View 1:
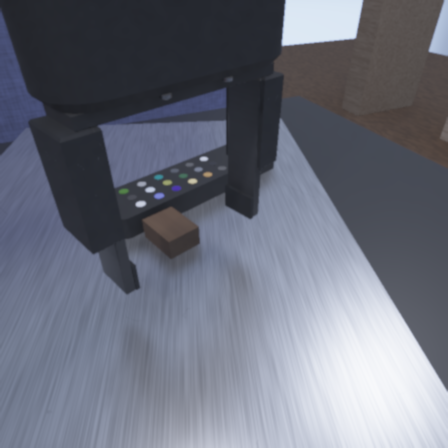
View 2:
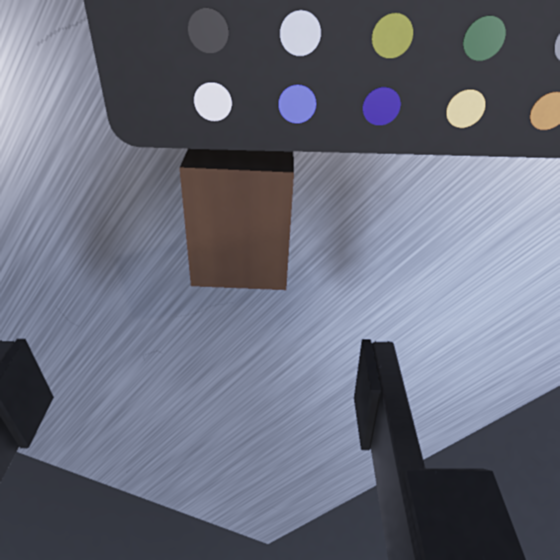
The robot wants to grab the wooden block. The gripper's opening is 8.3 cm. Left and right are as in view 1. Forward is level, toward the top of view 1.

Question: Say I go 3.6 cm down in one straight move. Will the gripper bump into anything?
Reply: Yes
